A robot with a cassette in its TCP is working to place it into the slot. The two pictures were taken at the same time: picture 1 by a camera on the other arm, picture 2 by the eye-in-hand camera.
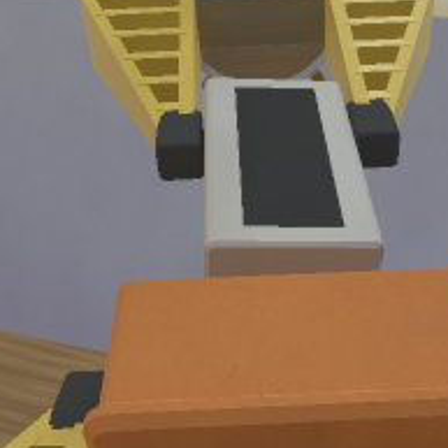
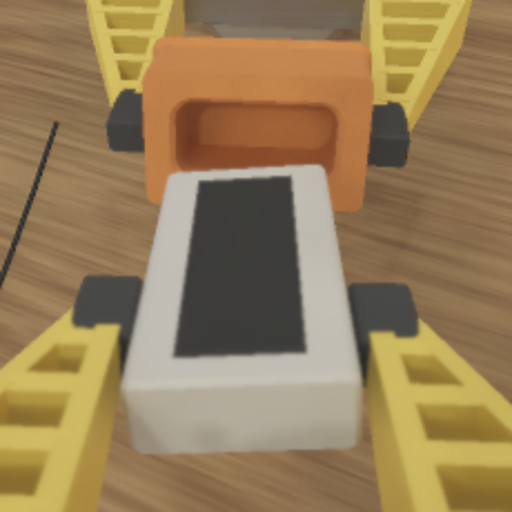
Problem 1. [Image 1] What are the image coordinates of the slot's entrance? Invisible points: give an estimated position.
(295, 350)
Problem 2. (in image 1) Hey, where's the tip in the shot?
(293, 273)
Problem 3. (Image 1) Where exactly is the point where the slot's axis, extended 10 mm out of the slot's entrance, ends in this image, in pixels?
(293, 306)
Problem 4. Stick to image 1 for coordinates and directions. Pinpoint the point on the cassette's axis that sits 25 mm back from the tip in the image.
(283, 195)
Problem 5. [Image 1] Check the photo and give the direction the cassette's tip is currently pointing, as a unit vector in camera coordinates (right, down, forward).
[0.09, 0.66, -0.75]
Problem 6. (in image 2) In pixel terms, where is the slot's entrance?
(255, 143)
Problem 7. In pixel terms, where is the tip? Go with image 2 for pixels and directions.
(247, 196)
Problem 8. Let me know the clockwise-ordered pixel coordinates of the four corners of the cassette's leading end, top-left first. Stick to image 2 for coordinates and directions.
(171, 174), (320, 166), (322, 217), (177, 225)
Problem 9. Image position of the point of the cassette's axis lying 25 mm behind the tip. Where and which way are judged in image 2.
(246, 262)
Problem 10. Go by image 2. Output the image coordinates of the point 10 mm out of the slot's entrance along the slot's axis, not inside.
(253, 161)
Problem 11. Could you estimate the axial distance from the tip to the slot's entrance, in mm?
21.6
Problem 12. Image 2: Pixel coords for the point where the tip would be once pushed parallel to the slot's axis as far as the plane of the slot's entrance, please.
(252, 156)
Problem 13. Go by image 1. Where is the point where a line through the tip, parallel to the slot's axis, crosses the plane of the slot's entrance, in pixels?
(299, 362)
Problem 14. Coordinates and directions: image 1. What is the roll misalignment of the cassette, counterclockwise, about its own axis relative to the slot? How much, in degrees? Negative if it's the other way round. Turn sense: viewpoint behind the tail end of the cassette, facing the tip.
5
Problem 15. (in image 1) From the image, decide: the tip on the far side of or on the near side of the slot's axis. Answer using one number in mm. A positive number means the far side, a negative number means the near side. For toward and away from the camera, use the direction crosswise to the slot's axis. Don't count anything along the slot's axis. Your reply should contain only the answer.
3.1
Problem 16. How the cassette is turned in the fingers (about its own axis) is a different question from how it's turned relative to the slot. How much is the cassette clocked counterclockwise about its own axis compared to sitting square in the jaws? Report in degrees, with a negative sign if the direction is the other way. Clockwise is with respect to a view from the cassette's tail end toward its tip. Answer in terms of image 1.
5
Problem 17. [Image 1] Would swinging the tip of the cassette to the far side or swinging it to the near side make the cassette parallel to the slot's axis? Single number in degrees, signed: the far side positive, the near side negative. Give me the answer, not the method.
2
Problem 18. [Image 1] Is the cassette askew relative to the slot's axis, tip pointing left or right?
Right
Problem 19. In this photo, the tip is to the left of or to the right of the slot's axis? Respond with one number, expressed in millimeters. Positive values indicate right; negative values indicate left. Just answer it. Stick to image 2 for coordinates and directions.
-0.4
